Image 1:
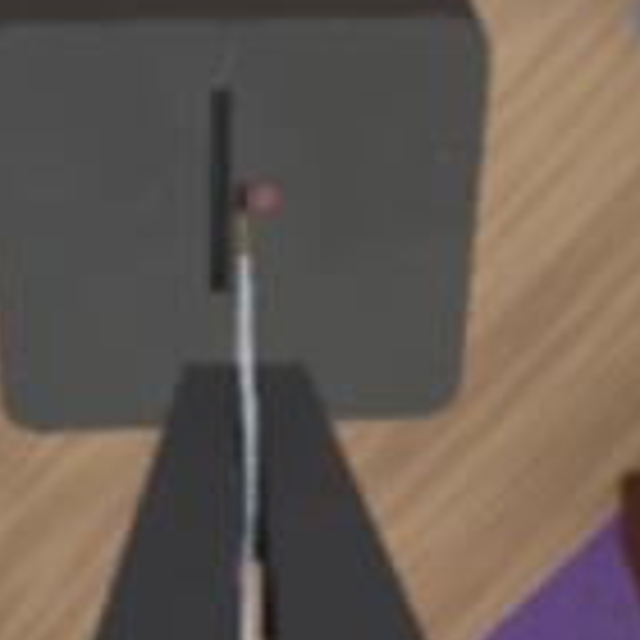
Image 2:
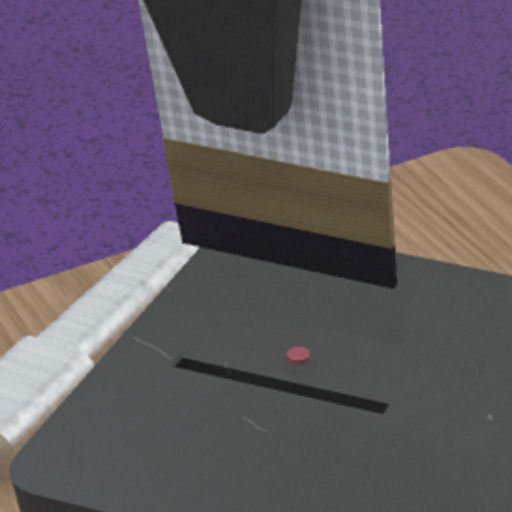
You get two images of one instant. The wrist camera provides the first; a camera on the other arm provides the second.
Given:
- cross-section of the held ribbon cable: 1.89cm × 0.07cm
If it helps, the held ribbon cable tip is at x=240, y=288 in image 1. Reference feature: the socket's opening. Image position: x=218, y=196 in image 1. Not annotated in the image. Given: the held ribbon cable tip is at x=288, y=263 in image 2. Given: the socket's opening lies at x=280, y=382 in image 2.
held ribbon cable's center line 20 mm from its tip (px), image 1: x=245, y=446
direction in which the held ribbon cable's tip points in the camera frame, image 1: [-0.06, -0.55, 0.83]
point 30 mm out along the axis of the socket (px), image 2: x=243, y=60
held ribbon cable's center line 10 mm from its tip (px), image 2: x=275, y=158
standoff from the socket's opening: 12 mm
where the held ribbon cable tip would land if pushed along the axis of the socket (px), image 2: x=300, y=379
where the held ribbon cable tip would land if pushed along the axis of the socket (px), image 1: x=230, y=211
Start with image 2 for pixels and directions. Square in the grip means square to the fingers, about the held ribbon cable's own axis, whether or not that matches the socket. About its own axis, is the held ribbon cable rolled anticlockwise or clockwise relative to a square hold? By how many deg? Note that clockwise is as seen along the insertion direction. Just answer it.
0.0°
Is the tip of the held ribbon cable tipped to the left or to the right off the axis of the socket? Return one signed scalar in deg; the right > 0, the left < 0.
1.0
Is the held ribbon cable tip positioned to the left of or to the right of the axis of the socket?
right
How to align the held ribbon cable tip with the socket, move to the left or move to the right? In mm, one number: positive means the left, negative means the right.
2
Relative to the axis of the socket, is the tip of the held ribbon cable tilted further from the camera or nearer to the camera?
further
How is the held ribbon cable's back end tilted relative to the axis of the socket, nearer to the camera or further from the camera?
nearer
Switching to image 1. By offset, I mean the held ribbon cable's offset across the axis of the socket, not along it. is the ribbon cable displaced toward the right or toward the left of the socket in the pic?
toward the right
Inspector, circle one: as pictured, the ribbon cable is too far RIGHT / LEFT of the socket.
Right
